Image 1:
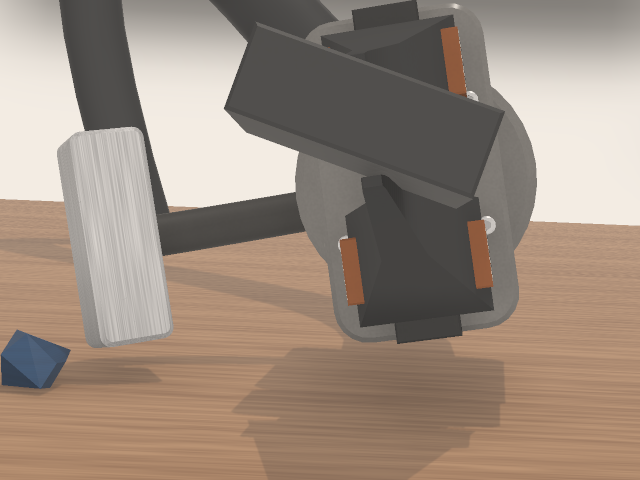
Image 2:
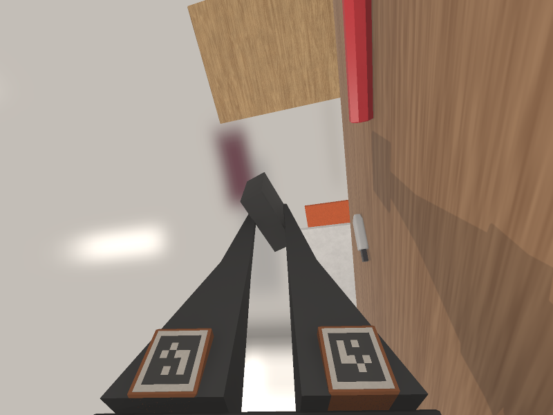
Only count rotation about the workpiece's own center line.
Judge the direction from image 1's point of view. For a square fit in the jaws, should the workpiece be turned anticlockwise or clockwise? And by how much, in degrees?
anticlockwise, 28°

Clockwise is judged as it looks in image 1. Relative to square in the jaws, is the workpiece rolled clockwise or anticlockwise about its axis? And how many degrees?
clockwise, 28°

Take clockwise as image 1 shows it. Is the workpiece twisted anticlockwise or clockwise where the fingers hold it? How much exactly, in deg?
clockwise, 28°

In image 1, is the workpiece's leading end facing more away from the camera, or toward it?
toward
